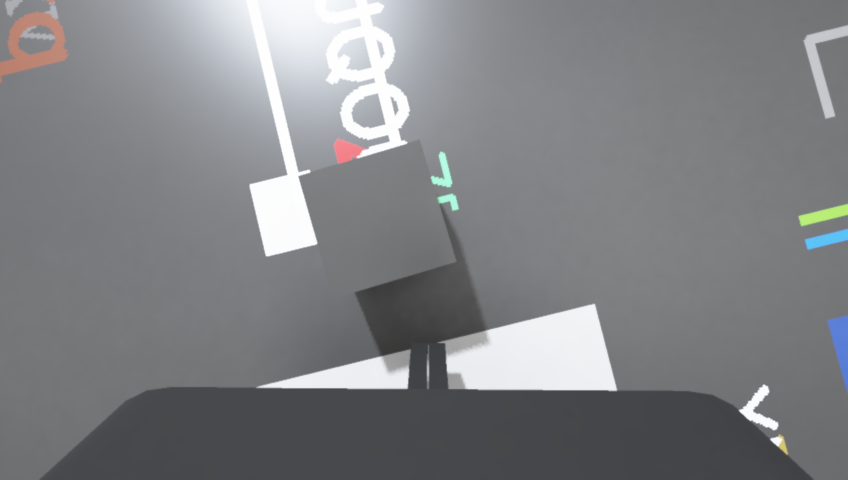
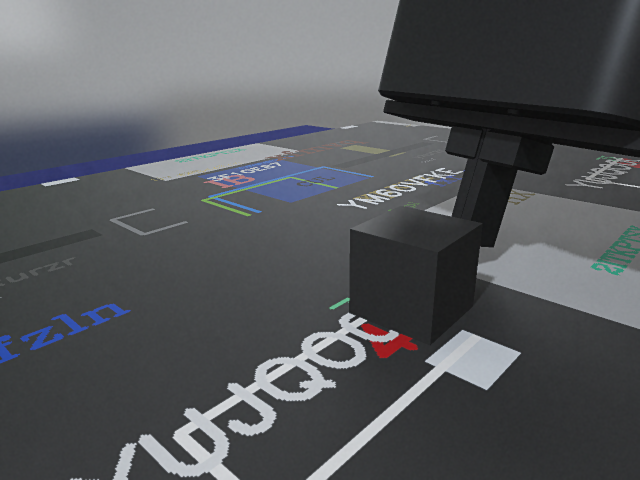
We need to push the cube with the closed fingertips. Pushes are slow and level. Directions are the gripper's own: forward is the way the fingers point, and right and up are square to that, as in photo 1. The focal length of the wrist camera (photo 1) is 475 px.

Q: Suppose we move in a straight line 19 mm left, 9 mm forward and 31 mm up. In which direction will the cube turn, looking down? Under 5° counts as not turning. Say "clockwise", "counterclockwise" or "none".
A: clockwise
